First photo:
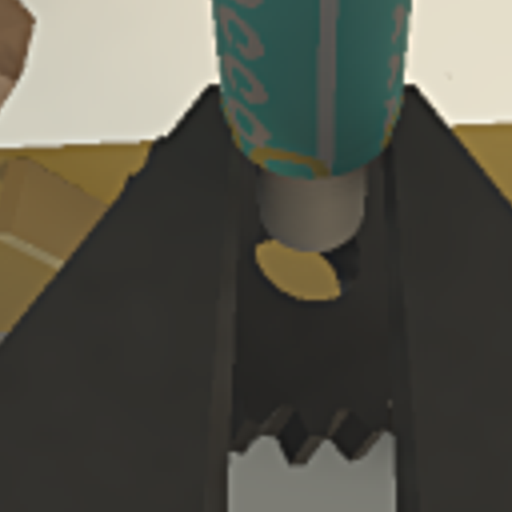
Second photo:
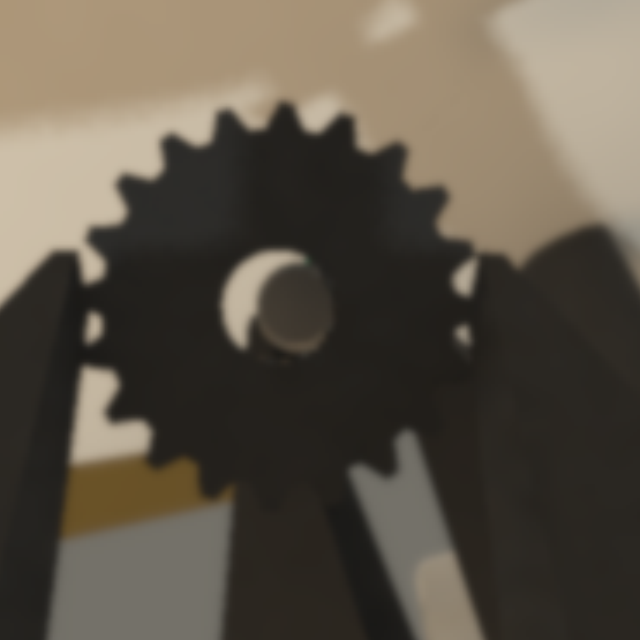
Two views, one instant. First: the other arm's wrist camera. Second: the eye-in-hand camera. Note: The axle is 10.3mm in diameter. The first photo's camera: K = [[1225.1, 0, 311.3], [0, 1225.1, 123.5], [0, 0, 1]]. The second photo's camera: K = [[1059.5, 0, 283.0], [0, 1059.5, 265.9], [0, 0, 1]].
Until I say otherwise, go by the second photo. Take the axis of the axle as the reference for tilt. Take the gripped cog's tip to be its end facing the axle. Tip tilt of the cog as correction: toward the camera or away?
As correction, the tip should be tilted 17° toward the camera.
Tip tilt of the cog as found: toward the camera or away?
As found, the tip is tilted 17° away from the camera.
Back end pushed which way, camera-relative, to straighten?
Away from the camera.
